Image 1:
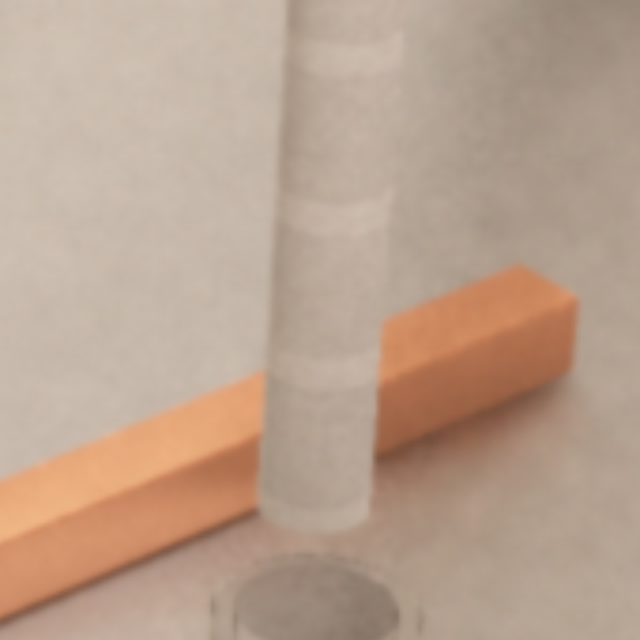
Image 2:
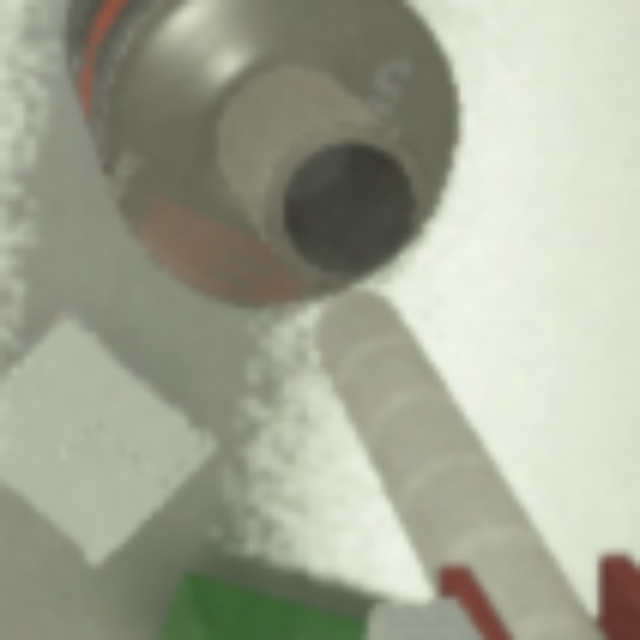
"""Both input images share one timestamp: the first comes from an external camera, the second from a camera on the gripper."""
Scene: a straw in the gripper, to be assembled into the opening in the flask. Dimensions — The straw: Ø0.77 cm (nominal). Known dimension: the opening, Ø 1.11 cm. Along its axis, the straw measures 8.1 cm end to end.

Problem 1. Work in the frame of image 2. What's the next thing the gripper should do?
Tilt the straw's rear end 3.5° up in the image, pivoting on its tip. Shift the straw 10.1 mm up in the image. Then push it straight in.
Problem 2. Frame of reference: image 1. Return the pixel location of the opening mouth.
x=316, y=608
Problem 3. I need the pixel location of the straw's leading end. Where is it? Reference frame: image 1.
x=312, y=506
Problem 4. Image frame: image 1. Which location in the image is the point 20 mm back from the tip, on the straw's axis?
x=329, y=249
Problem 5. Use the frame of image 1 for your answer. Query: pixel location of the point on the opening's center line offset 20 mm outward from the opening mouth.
x=334, y=358
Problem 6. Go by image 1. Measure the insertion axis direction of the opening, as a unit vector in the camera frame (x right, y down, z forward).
[0.03, 0.85, 0.53]
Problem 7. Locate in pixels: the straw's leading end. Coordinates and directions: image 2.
x=358, y=333
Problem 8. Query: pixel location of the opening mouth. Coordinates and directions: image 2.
x=349, y=208
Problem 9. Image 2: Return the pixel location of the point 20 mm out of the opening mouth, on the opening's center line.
x=400, y=266
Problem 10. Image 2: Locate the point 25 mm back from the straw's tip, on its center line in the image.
x=423, y=449
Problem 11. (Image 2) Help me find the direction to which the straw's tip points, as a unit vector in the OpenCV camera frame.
[-0.03, -0.37, 0.93]
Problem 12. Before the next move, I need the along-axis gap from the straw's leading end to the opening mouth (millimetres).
1.8
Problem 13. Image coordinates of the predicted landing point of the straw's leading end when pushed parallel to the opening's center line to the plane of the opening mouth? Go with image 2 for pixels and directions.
x=354, y=327
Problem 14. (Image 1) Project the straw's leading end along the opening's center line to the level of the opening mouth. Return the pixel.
x=311, y=527
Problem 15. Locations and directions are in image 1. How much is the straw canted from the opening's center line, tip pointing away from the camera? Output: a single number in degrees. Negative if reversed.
-3.5
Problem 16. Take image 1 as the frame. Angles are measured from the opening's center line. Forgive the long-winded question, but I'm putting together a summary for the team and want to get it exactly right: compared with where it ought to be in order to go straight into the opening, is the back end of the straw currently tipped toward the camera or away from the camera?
Away
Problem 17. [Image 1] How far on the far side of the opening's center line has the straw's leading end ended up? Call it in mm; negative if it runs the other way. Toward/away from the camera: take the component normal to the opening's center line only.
10.1
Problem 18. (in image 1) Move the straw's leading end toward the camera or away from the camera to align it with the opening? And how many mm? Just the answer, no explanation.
10.1 mm toward
